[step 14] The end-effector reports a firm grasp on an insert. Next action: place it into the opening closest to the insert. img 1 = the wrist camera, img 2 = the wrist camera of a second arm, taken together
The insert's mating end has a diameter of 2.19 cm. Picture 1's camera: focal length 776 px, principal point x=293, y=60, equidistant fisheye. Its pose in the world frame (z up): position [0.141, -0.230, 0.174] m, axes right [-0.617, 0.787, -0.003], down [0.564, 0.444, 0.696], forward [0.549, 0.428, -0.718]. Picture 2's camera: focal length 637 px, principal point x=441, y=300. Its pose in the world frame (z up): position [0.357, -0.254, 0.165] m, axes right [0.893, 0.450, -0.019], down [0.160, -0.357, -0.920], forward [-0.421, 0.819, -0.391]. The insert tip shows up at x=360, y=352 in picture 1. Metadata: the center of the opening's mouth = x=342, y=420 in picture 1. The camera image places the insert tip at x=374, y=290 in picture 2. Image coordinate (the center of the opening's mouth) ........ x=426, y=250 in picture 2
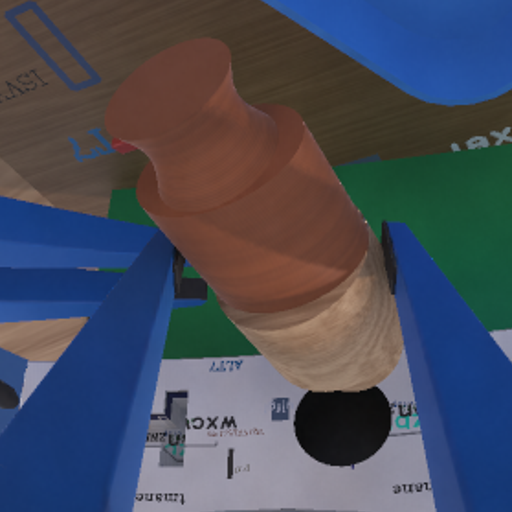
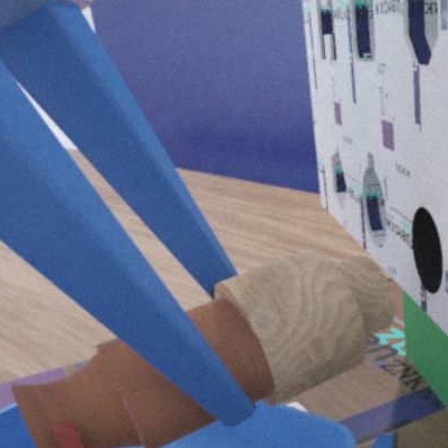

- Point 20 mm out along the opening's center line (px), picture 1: x=330, y=391
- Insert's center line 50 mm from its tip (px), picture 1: x=264, y=223
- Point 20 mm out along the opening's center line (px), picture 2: x=355, y=261
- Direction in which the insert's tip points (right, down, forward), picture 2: [0.79, -0.37, 0.49]
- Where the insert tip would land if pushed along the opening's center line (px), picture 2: x=419, y=283
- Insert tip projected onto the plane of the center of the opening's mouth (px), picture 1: x=366, y=374
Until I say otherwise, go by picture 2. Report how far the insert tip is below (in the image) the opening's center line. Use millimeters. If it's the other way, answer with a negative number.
+8.7
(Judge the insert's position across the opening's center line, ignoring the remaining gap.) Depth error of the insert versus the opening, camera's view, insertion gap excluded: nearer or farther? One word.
farther
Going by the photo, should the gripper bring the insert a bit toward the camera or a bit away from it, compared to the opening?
A bit toward the camera, 10.2 mm.
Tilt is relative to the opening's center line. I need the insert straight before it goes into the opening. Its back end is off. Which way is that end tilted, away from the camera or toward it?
Toward the camera.
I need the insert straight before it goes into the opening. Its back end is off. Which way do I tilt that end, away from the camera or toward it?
Away from the camera.
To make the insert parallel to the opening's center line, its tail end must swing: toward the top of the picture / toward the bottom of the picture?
Up
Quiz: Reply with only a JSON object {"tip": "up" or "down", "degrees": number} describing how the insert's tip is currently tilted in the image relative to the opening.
{"tip": "up", "degrees": 12.5}
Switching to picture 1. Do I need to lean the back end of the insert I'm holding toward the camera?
Yes.
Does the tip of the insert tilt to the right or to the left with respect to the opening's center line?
Right
